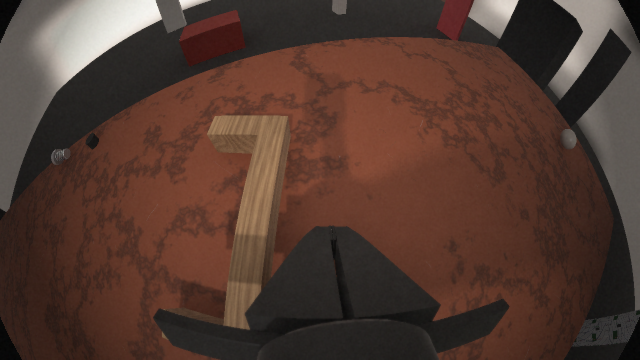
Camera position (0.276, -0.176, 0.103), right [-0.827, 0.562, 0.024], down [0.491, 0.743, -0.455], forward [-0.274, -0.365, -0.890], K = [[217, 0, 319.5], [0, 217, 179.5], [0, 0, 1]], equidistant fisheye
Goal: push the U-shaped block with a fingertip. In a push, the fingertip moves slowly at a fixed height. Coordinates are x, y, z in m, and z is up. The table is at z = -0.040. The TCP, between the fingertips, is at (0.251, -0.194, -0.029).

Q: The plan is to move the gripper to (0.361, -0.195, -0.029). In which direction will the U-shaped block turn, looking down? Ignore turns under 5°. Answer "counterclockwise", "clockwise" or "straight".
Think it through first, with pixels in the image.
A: The push goes from (330, 235) to (188, 316).
In the image, it goes mostly left.
The center of mass is at (242, 226).
The push's line passes below the center of mass.
Pushing left, below the center of mass, turns it clockwise.
Answer: clockwise
